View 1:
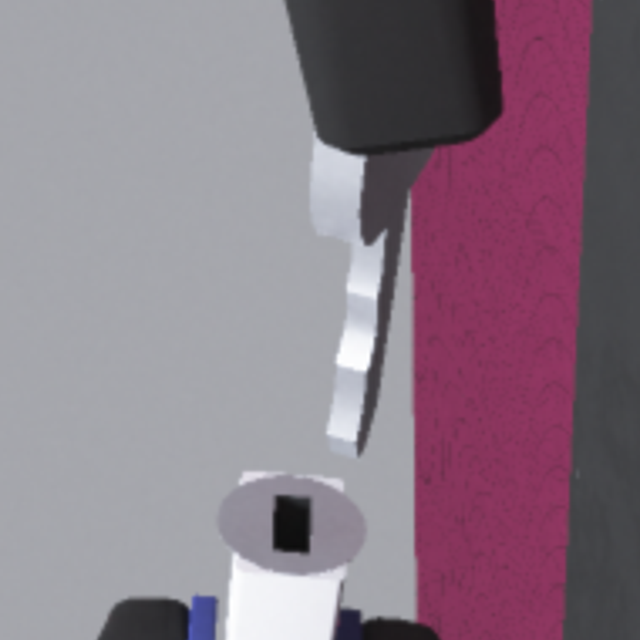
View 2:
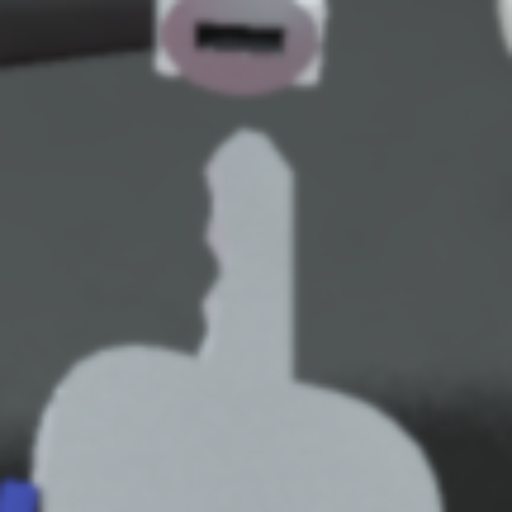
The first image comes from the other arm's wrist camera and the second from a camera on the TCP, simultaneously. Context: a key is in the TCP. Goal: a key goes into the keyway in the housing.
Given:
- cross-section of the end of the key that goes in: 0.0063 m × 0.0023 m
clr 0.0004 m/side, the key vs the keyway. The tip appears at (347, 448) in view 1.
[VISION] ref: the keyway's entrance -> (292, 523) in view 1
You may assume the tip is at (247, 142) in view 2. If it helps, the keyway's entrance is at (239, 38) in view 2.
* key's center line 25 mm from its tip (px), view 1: (387, 169)
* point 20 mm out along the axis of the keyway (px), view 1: (317, 323)
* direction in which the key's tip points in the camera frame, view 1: [-0.07, 0.82, 0.57]
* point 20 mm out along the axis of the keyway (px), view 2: (224, 232)
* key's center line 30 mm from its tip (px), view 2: (241, 462)
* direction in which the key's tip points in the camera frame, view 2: [0.04, -0.75, 0.66]
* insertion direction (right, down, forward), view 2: [0.07, -0.75, 0.66]
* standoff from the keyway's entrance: 7 mm
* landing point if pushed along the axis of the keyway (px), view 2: (252, 73)
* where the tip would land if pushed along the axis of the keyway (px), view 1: (337, 518)

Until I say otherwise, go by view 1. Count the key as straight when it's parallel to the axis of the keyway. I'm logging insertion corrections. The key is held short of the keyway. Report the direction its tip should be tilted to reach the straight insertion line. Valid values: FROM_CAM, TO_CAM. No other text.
FROM_CAM

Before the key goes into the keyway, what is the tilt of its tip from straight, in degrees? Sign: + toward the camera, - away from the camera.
+2°

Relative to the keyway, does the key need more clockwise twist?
No.

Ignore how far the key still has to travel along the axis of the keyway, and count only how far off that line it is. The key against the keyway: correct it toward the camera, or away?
toward the camera

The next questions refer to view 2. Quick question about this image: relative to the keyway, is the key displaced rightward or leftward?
It's displaced rightward.
